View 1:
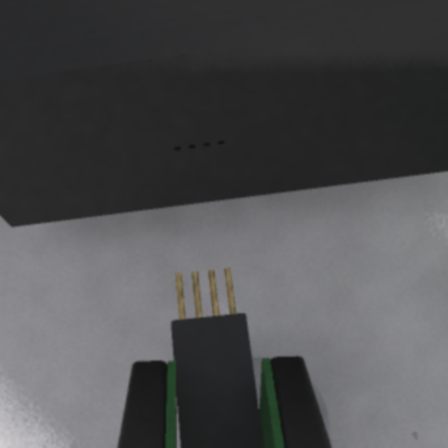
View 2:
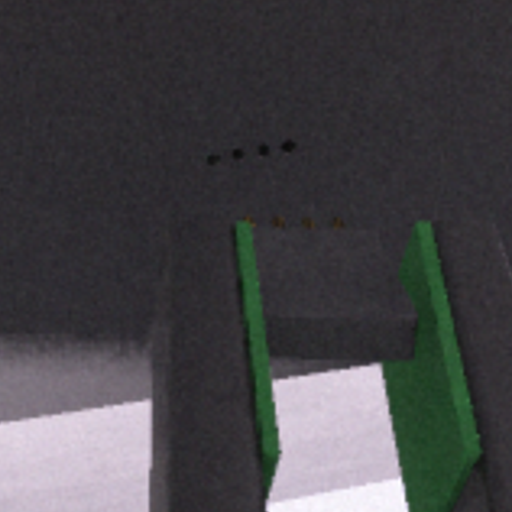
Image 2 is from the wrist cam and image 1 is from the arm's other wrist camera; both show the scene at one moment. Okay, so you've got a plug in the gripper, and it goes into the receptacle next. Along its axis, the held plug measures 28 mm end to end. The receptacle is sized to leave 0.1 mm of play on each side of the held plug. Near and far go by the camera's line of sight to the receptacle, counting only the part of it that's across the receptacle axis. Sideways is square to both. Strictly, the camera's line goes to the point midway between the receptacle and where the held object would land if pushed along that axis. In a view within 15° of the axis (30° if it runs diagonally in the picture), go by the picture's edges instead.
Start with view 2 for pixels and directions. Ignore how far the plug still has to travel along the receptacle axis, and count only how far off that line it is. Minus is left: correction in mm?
-0.7 mm

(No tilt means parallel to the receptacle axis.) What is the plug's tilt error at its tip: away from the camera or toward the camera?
The tip is off by 2° away from the camera.

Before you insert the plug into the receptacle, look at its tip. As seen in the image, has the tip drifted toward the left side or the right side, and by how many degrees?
The right side, 2 degrees

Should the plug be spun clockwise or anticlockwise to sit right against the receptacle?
anticlockwise

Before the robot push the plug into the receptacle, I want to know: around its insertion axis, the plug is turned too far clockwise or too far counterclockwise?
Too far clockwise
